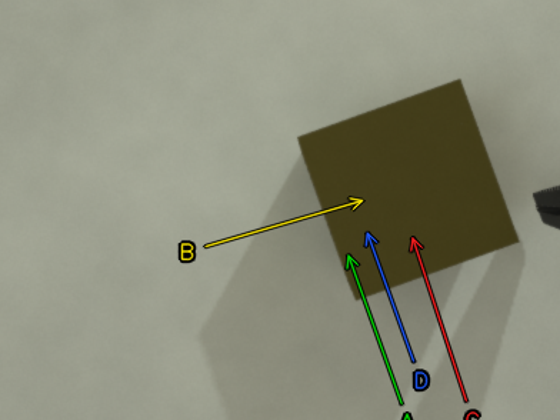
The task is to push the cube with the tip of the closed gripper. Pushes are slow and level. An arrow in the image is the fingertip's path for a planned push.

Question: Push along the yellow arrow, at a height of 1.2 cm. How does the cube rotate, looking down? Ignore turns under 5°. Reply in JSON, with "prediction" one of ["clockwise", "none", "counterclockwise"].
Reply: {"prediction": "none"}
